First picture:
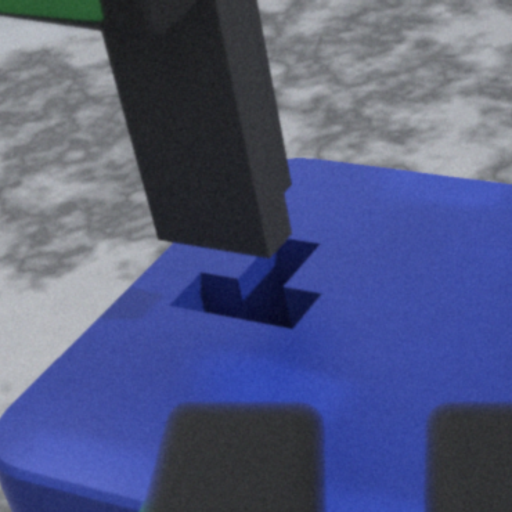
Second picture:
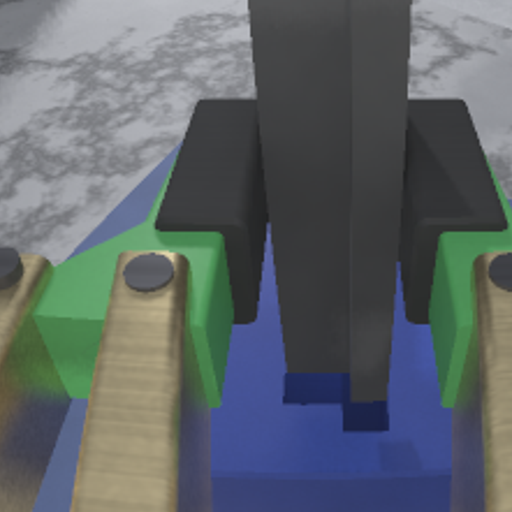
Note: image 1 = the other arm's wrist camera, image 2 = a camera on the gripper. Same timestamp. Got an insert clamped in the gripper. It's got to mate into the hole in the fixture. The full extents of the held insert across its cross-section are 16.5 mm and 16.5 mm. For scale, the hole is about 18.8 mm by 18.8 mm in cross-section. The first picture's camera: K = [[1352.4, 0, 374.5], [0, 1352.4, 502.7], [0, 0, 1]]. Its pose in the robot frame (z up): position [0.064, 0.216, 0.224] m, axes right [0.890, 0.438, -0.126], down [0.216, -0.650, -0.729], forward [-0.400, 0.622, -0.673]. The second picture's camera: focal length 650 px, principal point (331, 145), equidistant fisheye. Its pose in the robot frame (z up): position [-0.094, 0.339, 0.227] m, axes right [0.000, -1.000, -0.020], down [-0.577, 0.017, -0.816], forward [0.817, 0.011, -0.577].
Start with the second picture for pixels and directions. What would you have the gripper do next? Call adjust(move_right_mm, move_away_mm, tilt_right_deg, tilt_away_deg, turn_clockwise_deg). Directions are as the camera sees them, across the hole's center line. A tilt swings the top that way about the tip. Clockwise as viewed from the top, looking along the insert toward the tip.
adjust(-0.3, 0.8, 0, 0, 0)
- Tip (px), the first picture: (245, 215)
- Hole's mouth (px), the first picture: (265, 277)
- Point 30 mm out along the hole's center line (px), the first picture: (219, 63)
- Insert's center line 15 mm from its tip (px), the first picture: (221, 106)
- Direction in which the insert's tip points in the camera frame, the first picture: [0.13, 0.73, 0.67]
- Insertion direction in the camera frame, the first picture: [0.13, 0.73, 0.67]
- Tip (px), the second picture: (335, 361)
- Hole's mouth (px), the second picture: (335, 388)
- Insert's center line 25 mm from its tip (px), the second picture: (333, 259)
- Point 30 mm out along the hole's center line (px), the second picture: (331, 277)
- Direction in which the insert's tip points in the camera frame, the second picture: [0.02, 0.82, 0.58]
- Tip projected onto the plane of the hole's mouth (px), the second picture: (336, 391)
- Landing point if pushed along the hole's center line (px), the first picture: (259, 277)
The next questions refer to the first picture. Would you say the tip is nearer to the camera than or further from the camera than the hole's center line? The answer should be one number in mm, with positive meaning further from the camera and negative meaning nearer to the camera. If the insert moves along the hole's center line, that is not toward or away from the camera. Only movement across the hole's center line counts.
0.2
